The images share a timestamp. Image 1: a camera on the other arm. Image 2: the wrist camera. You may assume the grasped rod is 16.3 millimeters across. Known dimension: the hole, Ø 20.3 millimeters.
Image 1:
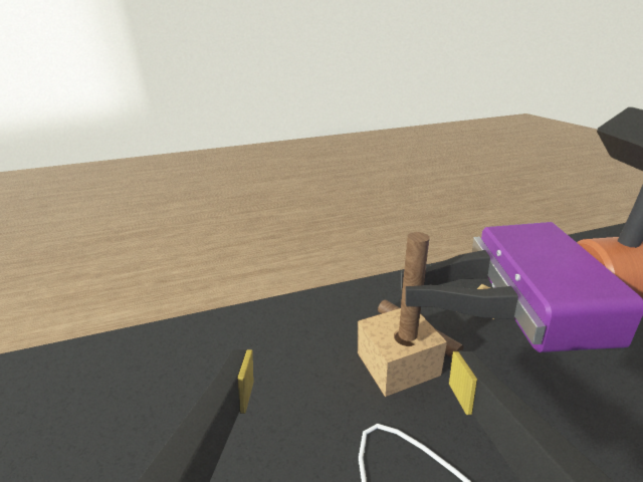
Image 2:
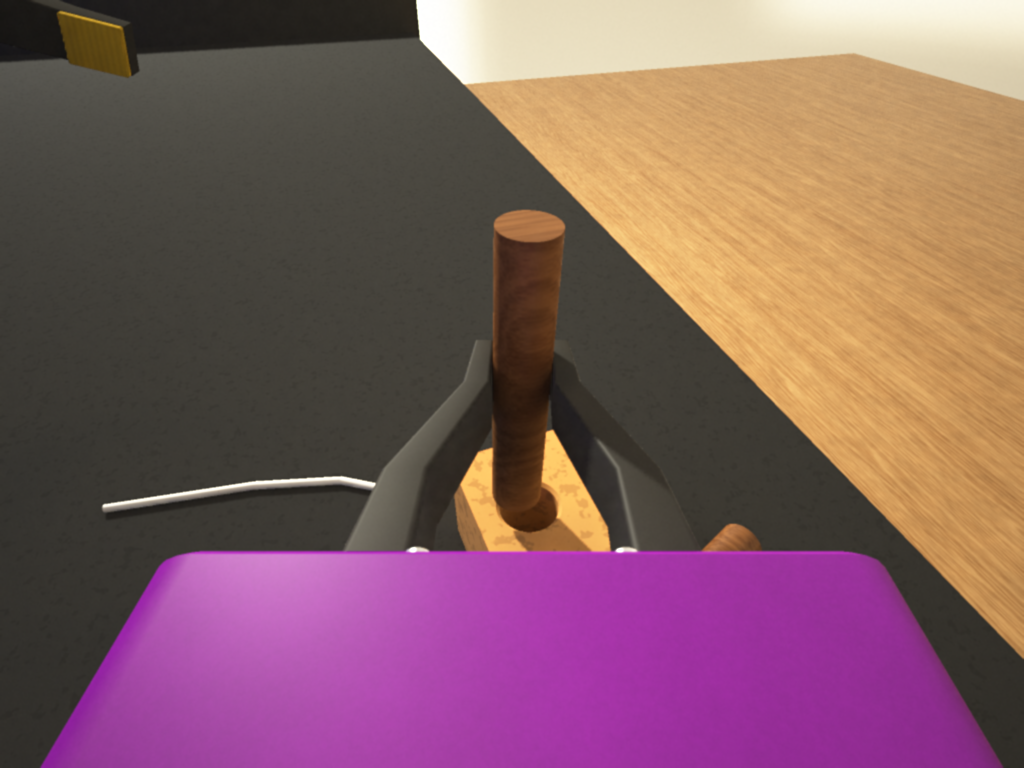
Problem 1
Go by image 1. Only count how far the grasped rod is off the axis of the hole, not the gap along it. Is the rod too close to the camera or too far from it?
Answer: Too close

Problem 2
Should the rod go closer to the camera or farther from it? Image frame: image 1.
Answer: Farther
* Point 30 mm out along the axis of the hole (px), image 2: [529, 444]
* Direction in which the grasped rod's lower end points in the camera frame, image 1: [0.03, 0.89, 0.46]

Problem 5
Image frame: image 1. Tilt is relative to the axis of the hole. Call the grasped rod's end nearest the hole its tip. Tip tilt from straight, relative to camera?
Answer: 2° toward the camera.

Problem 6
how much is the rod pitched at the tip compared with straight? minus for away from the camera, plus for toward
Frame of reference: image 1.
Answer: +2°

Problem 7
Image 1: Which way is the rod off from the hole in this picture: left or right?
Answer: right

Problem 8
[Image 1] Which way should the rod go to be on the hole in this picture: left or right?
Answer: left
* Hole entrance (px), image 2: [529, 505]
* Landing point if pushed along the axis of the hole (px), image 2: [516, 505]
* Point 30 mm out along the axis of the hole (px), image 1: [409, 310]
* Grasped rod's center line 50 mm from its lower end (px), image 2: [522, 377]
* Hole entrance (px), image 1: [406, 337]
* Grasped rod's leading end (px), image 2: [516, 491]
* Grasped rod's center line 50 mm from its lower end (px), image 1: [413, 287]
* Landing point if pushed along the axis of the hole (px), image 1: [407, 340]
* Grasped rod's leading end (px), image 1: [407, 334]
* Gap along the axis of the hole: 7.0 mm
